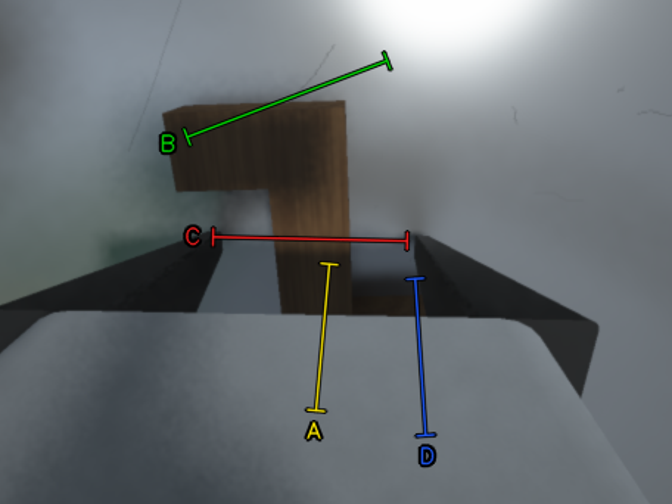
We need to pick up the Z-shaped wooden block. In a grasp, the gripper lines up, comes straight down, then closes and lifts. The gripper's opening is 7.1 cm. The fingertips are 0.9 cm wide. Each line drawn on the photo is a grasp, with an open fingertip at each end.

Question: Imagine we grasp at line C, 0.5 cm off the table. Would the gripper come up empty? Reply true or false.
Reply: false
